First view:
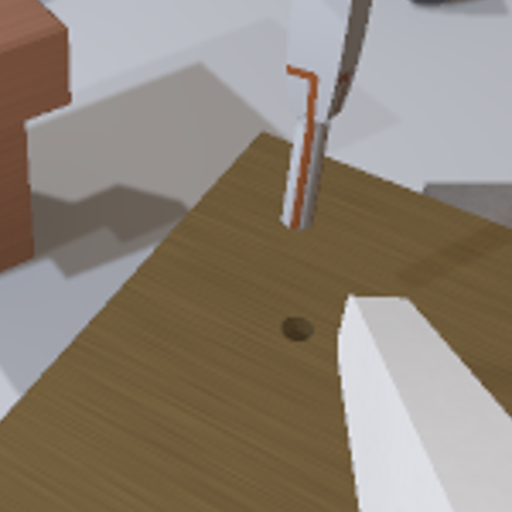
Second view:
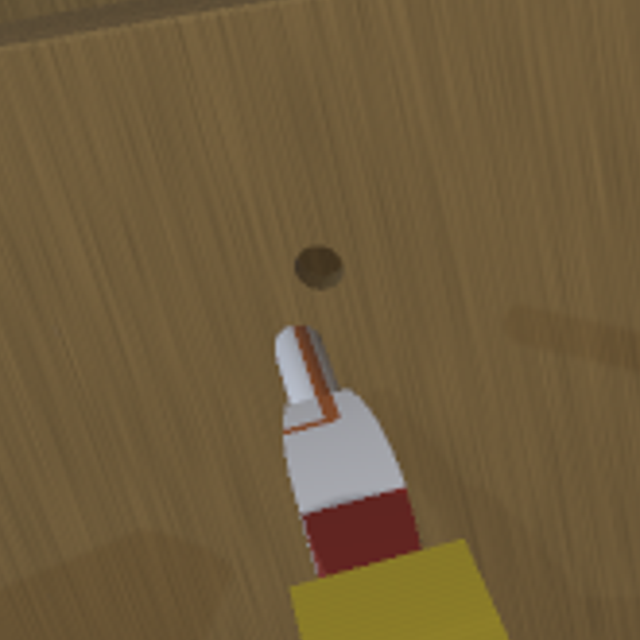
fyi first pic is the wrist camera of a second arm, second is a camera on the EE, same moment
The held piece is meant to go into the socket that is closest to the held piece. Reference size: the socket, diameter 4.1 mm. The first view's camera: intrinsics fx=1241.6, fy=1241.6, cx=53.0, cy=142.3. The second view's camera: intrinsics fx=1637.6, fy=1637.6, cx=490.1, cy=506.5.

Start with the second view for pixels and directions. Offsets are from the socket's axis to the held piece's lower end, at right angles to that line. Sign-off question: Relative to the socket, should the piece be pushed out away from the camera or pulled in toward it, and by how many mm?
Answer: Out away from the camera, 2 mm
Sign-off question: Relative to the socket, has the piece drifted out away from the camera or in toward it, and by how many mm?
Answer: In toward the camera, 2 mm
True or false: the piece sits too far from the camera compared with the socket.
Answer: False
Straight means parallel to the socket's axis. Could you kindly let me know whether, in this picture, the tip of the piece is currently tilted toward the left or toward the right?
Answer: The tip is tilted toward the left.
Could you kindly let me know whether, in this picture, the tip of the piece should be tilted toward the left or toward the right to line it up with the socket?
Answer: The tip should be tilted toward the right.
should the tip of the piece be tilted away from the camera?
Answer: no
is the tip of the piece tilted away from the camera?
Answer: yes
